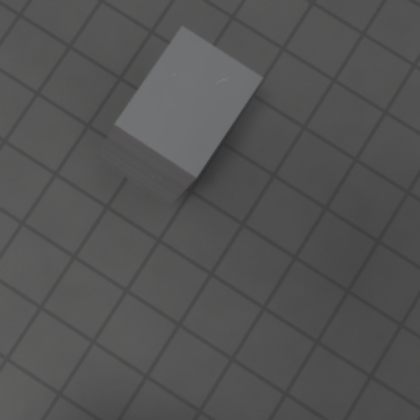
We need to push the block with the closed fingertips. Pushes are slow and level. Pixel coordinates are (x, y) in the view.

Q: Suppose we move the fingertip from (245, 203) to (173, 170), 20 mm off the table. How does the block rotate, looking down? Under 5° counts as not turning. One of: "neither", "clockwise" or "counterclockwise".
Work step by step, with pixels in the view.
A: In the view, it goes mostly left.
The center of mass is at (175, 119). Projected to the push's height, it's at (182, 110).
The push's line passes below the center of mass.
Pushing left, below the center of mass, turns it clockwise.
Answer: clockwise
